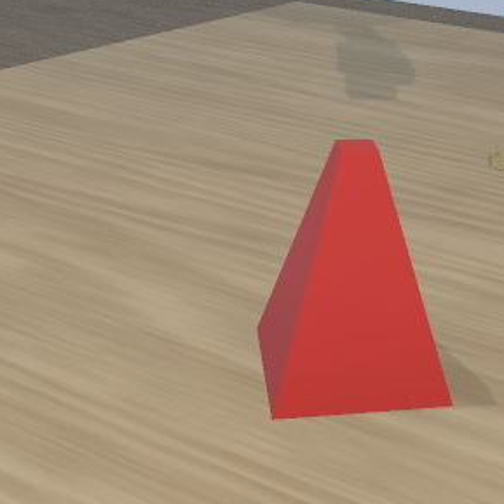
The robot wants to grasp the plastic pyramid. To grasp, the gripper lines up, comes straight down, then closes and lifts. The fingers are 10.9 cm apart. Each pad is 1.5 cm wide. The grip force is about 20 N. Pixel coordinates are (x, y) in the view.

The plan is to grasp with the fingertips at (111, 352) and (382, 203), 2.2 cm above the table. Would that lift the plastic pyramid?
No
